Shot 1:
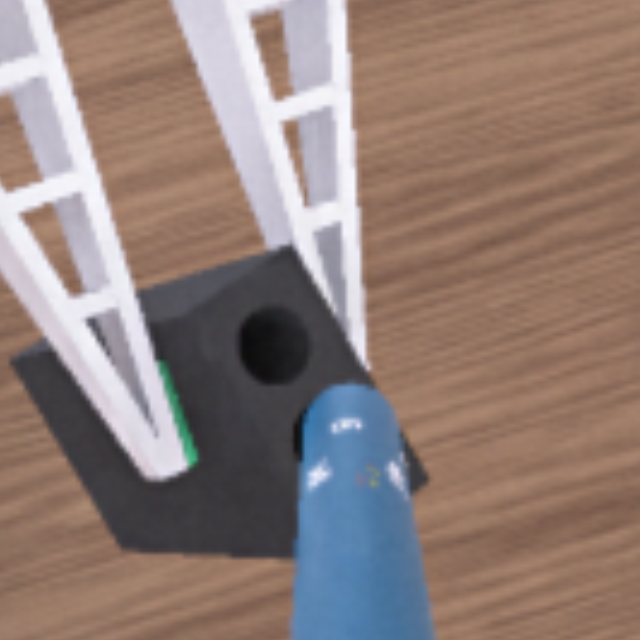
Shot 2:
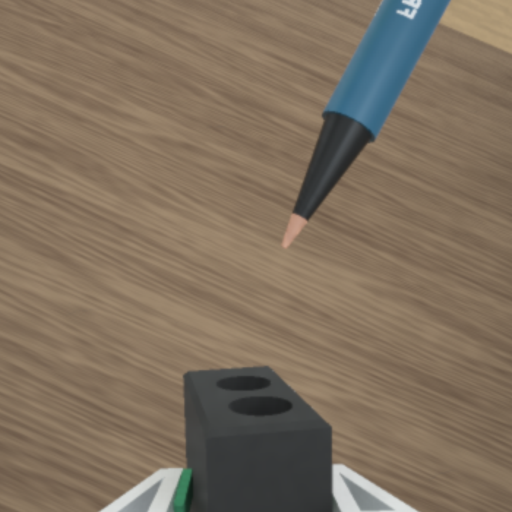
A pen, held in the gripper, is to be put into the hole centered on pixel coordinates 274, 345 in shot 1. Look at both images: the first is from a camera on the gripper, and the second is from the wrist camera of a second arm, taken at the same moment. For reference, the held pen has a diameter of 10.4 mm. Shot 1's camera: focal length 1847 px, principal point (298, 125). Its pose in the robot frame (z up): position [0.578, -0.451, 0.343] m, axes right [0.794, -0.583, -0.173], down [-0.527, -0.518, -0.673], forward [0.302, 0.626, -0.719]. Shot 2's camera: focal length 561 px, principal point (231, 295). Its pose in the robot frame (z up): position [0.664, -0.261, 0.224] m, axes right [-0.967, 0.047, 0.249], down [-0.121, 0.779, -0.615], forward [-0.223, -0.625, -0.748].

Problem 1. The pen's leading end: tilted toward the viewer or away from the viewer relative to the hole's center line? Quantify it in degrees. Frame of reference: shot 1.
away, 28°
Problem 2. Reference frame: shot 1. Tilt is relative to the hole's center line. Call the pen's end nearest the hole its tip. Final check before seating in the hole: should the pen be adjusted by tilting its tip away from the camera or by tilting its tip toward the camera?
It should be adjusted by tilting its tip 28° toward the camera.
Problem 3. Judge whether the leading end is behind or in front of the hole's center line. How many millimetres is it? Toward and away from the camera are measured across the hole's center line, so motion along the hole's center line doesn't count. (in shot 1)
in front, 3.4 mm
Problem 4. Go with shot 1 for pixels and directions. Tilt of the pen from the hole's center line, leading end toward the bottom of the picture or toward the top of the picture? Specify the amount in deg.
up, 10°
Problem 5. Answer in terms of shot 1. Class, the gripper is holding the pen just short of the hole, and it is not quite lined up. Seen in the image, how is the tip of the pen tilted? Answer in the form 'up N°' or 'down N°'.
up 10°
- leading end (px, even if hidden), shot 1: (348, 388)
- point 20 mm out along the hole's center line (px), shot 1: (339, 332)
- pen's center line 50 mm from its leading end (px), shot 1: (354, 489)
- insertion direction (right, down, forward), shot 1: [-0.43, 0.19, 0.88]
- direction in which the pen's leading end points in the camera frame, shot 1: [0.02, -0.05, 1.00]
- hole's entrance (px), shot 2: (260, 405)
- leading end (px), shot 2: (283, 247)
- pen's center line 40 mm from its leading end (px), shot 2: (392, 44)
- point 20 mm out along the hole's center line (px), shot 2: (258, 289)
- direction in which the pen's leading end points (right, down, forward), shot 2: [-0.47, 0.88, 0.04]
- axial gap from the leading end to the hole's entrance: 26.7 mm
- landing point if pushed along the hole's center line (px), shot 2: (286, 394)
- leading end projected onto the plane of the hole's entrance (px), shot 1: (259, 400)
